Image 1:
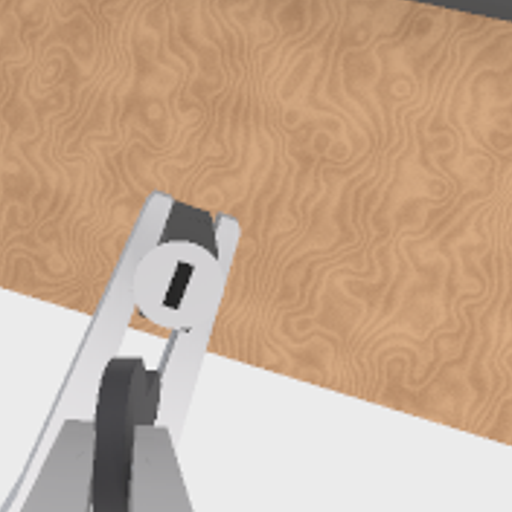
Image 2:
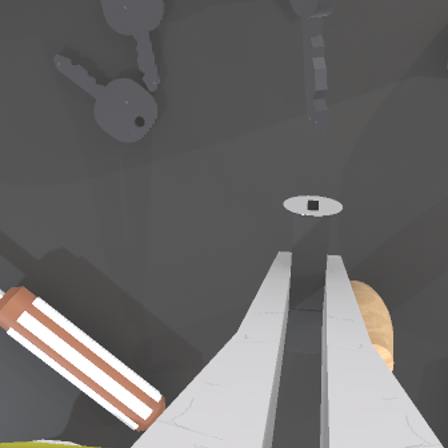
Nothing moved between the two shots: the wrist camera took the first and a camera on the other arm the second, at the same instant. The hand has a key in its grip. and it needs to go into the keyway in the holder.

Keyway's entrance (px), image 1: (178, 285)
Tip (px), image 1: (152, 389)
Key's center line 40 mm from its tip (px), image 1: (109, 485)
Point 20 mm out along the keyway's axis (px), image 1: (180, 322)
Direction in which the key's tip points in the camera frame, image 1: [0.20, -0.28, 0.94]
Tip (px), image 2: (318, 134)
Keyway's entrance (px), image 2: (313, 205)
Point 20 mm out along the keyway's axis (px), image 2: (319, 108)
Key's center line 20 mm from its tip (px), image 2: (312, 18)
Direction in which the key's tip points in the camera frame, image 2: [0.08, 0.91, 0.40]
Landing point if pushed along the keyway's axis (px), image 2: (312, 222)
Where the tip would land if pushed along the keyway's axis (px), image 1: (152, 352)

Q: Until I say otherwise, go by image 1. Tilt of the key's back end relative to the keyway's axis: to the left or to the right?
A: Left

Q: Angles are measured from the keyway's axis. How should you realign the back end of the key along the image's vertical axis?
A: Tilt it down

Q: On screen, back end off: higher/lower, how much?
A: Higher, 2.4°

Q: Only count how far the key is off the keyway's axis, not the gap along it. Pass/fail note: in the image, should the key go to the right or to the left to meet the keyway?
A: To the right

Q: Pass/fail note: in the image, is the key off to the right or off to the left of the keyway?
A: Off to the left

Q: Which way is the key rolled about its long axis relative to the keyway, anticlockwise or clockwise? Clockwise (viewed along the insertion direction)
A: Anticlockwise

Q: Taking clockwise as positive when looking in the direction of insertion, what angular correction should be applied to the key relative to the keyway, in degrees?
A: 19.1°

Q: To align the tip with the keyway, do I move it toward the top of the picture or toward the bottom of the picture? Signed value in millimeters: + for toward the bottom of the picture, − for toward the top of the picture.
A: -9.7

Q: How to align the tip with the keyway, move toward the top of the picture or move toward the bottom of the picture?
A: Up

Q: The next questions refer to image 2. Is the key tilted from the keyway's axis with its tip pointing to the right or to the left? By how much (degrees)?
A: Right, 6.7°

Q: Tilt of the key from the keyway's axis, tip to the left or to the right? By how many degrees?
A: Right, 6.7°
